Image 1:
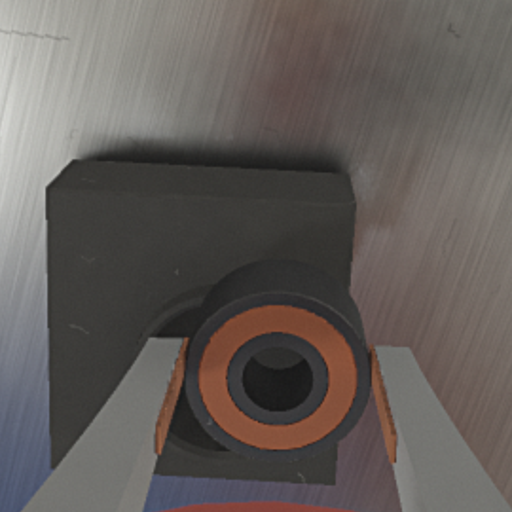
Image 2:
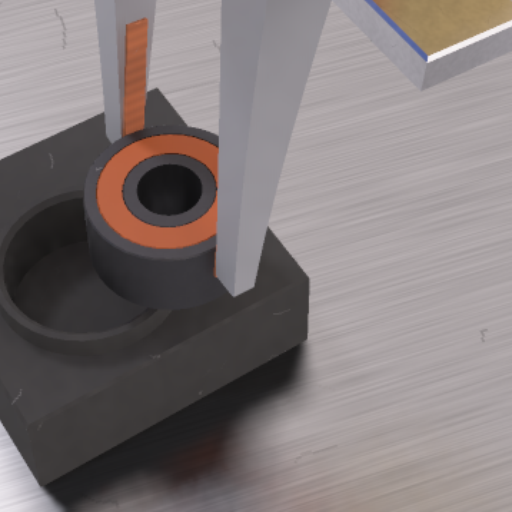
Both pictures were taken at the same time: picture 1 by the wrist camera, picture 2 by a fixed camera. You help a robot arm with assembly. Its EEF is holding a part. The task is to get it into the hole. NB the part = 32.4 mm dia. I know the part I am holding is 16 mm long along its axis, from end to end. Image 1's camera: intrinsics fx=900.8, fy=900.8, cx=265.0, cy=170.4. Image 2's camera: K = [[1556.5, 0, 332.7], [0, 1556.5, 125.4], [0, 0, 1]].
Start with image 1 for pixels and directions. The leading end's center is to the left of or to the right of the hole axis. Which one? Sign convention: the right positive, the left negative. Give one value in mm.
10

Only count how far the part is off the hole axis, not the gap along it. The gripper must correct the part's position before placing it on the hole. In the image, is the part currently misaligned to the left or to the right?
To the right

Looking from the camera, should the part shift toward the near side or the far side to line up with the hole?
Far side

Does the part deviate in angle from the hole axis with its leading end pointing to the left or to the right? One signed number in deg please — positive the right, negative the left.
0
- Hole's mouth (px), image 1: x=223, y=382
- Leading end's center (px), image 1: x=278, y=339
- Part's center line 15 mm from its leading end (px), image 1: x=277, y=376
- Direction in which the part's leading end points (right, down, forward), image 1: [0.02, -0.25, 0.97]
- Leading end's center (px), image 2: x=172, y=240
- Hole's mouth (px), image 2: x=86, y=259
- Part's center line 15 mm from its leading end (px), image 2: x=169, y=193
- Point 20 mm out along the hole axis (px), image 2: x=77, y=198
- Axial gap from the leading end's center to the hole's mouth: 8 mm
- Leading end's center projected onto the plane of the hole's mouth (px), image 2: x=174, y=264
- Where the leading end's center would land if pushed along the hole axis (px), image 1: x=279, y=321
